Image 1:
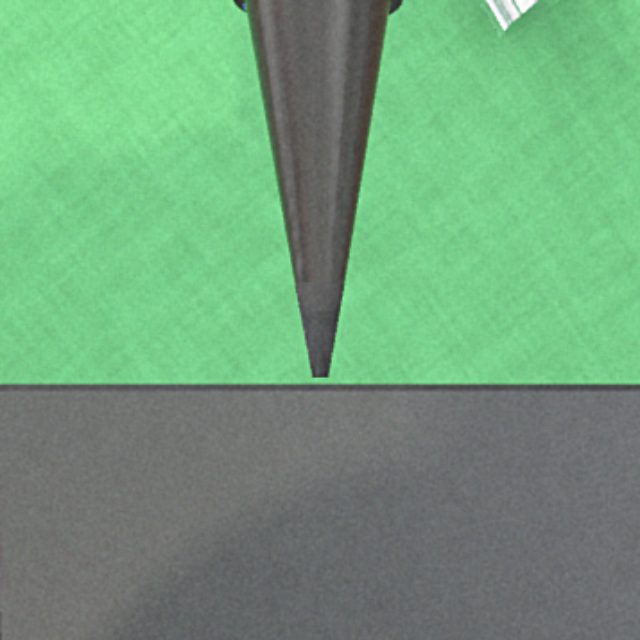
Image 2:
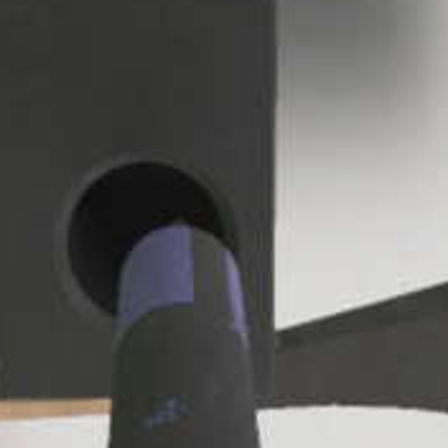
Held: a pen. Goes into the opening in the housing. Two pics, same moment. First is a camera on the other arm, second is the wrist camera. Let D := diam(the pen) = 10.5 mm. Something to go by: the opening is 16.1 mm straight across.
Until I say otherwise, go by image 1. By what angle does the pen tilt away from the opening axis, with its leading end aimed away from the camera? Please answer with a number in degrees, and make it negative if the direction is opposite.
0
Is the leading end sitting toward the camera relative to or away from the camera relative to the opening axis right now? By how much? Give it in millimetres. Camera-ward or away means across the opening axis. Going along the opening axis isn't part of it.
toward, 3 mm
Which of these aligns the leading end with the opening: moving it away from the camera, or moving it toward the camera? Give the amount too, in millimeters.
away, 3 mm
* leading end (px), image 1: (320, 377)
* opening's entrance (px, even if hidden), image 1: (286, 397)
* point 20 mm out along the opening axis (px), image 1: (282, 79)
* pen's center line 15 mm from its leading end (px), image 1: (318, 129)
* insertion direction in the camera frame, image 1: [0.00, 0.99, 0.14]
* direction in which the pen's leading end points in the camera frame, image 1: [0.00, 0.99, 0.14]
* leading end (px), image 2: (178, 225)
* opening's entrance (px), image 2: (146, 248)
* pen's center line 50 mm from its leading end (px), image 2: (182, 387)
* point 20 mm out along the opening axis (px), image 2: (142, 304)
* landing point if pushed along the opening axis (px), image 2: (178, 222)
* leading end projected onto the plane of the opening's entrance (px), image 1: (320, 394)
